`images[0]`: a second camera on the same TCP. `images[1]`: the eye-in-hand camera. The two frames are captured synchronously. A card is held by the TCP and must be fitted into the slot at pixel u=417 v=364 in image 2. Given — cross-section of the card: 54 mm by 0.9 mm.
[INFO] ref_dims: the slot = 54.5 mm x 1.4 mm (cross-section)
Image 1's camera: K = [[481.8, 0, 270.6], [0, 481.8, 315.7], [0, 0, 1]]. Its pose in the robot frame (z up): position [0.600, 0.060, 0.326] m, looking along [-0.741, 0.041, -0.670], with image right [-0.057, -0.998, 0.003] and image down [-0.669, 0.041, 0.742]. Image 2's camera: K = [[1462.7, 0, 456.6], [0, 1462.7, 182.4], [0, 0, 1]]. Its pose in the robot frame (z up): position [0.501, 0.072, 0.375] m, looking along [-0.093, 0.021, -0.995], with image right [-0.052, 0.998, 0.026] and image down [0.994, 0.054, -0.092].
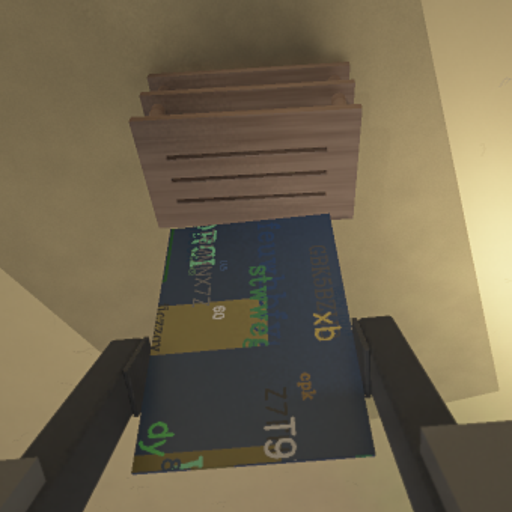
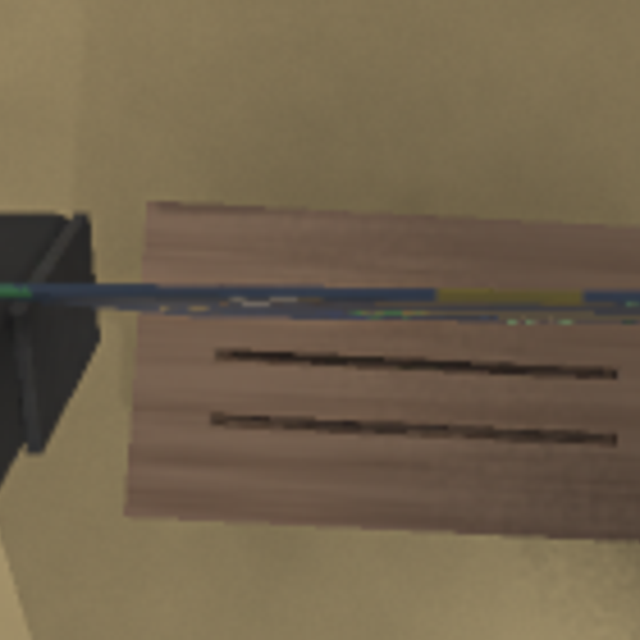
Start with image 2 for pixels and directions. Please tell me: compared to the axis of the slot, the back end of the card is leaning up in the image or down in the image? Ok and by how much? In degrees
up, 1°
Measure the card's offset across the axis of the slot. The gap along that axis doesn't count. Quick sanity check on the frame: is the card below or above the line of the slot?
Above
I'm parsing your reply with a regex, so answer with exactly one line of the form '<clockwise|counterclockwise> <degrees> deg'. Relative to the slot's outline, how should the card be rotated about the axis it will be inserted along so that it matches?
clockwise 2 deg
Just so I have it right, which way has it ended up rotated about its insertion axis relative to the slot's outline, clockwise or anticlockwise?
Anticlockwise
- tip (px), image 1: [249, 222]
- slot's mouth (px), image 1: [248, 176]
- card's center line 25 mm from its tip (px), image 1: [250, 273]
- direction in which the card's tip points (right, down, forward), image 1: [-0.04, -0.75, 0.66]
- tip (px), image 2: [417, 316]
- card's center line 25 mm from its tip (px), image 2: [410, 312]
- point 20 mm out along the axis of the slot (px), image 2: [417, 370]
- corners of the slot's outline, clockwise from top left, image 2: [223, 349], [611, 369], [611, 380], [222, 360]
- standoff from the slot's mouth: 17.4 mm
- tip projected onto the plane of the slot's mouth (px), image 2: [418, 317]
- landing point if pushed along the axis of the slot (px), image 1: [250, 192]
